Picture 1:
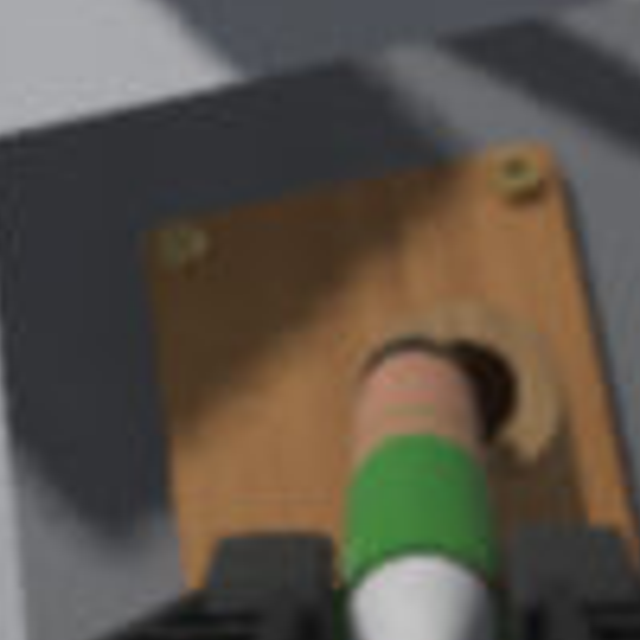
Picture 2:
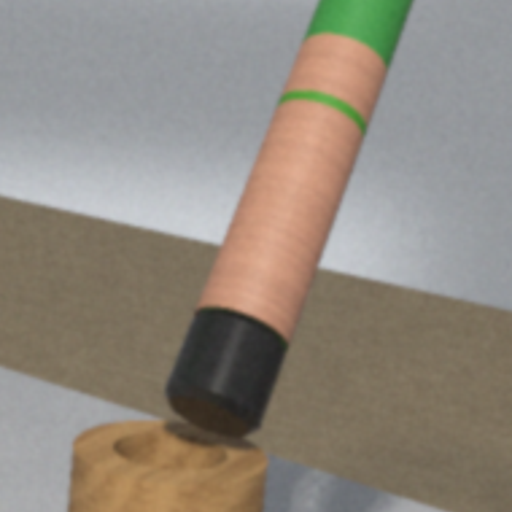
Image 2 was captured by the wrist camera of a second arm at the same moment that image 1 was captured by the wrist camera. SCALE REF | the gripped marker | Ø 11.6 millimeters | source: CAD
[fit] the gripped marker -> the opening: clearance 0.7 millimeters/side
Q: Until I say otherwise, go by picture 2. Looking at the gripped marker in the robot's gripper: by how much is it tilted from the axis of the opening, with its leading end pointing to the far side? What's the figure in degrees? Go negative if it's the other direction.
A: -35.6
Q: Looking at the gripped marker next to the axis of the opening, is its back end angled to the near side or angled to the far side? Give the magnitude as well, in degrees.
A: 35.6 deg to the far side
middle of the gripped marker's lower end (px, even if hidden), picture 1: (415,391)
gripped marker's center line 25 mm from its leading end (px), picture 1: (417,440)
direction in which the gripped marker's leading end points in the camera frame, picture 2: [-0.36, 0.80, -0.49]
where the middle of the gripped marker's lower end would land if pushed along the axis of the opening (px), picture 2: (205,456)
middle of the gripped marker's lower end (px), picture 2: (208,417)
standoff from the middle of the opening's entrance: 4.5 mm
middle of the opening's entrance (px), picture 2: (170,450)
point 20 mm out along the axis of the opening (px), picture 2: (185,276)
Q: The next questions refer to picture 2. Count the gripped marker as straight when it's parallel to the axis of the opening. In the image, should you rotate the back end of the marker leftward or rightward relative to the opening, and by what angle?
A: Leftward, 15.5°
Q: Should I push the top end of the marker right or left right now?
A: Left
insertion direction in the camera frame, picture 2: [-0.08, 0.99, 0.08]
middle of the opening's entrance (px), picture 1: (457,395)
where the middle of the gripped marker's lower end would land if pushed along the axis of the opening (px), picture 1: (422,411)
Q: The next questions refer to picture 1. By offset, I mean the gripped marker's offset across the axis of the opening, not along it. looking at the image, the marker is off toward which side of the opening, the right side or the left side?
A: the left side
